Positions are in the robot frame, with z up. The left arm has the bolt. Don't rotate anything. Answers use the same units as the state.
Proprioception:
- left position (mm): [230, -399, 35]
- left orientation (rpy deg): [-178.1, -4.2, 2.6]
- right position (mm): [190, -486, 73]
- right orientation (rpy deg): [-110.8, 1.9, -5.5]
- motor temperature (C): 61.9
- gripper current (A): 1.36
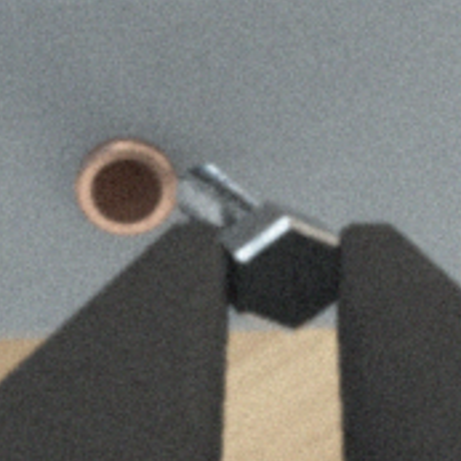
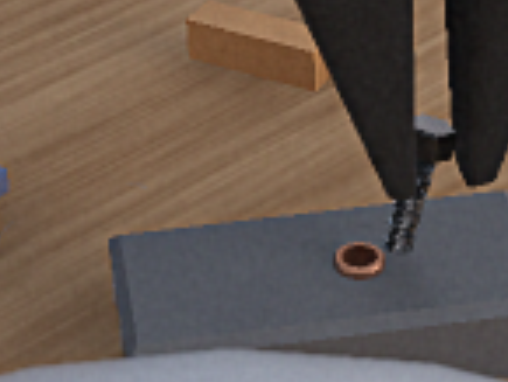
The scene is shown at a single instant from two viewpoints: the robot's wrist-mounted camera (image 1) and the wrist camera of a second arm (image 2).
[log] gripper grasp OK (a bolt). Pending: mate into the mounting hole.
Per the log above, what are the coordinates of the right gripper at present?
[190, -486, 73]
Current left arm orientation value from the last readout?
[-178.1, -4.2, 2.6]
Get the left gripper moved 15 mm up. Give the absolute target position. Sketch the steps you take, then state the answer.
Now at [230, -399, 35]
Move by [0, 0, 15]
x: 230 + 0 = 230
y: -399 + 0 = -399
z: 35 + 15 = 50
Answer: [230, -399, 50]
